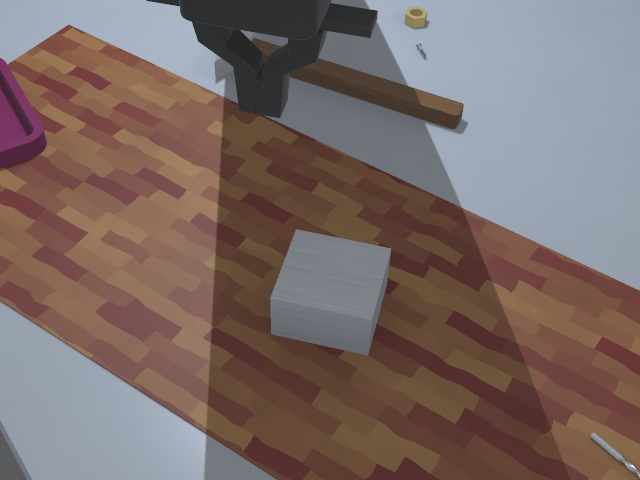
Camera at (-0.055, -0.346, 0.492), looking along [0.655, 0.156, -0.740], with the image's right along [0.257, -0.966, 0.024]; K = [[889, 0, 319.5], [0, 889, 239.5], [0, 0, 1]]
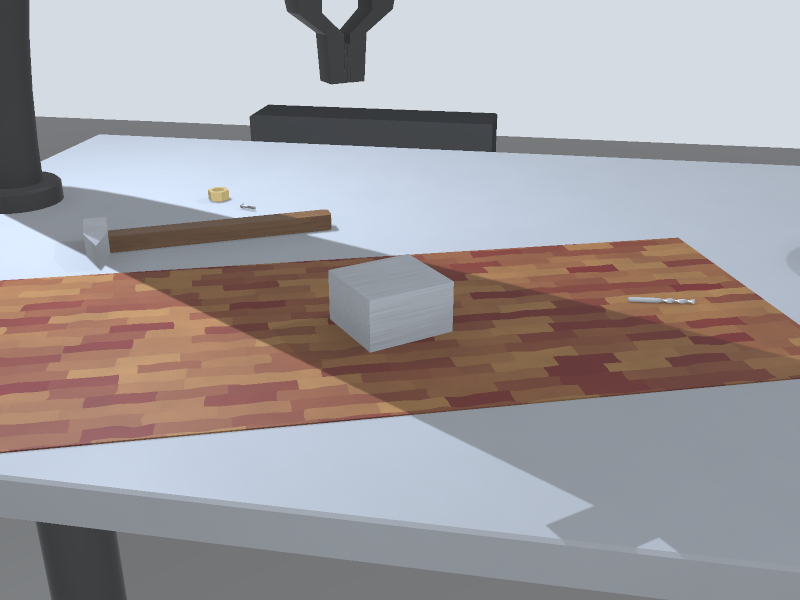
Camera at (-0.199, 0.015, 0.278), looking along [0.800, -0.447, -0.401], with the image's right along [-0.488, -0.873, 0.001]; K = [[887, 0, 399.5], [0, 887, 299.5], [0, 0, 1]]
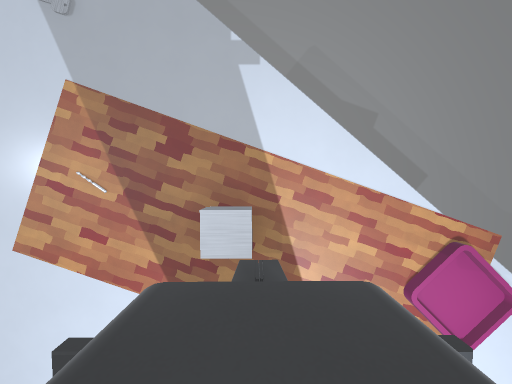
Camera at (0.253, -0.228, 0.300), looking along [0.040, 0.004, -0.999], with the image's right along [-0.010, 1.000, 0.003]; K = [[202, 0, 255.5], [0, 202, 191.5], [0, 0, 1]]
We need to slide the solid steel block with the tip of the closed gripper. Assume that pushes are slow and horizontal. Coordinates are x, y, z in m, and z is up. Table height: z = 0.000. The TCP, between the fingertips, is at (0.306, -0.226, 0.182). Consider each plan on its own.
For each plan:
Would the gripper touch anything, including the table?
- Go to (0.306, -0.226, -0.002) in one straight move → Yes
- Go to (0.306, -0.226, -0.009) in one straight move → Yes
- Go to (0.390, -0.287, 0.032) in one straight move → No
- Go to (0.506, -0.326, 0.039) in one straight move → No
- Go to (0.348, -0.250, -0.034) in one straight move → Yes
